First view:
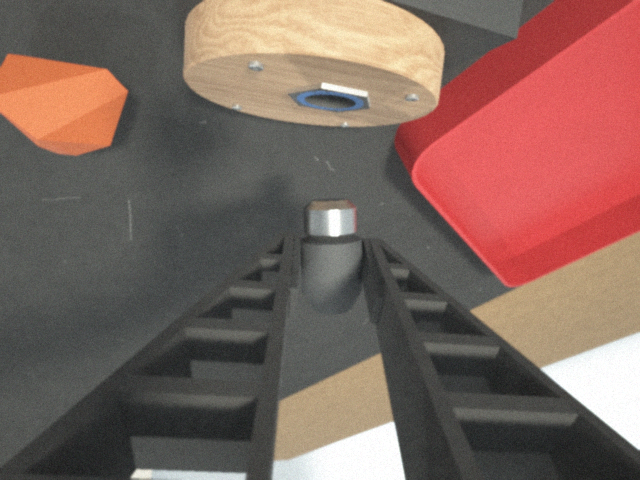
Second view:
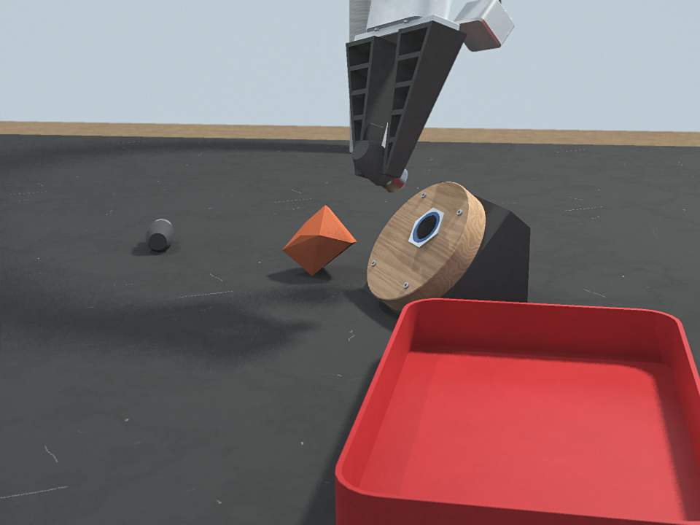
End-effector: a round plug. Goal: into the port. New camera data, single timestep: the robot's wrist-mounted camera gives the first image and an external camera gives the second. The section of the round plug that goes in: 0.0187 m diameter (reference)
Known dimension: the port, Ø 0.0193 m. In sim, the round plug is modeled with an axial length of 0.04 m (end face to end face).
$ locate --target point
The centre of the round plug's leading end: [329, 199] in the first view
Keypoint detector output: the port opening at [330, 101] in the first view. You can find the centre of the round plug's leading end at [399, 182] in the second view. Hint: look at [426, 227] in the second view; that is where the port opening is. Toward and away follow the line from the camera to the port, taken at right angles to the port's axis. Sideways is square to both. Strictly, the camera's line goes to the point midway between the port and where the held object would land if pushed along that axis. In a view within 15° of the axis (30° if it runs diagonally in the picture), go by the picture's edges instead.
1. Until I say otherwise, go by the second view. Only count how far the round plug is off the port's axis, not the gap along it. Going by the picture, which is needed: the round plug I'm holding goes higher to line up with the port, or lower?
lower

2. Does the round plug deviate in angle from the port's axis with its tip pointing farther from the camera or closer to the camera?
Farther
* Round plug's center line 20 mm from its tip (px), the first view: [330, 255]
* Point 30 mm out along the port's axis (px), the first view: [322, 183]
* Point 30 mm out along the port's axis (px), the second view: [395, 202]
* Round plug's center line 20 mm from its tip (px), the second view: [380, 166]
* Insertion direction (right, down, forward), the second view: [0.71, 0.52, 0.47]
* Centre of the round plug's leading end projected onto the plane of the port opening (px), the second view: [435, 212]
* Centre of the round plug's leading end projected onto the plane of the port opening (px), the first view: [339, 93]

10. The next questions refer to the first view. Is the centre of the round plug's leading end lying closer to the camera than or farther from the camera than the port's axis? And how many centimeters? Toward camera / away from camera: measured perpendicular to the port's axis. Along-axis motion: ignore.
1.16 cm closer

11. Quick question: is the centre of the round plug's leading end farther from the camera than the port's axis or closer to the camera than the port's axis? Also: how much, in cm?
1.16 cm closer

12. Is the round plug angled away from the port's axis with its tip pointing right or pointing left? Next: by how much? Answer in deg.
7° left

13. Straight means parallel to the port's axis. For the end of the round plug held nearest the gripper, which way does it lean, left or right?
right
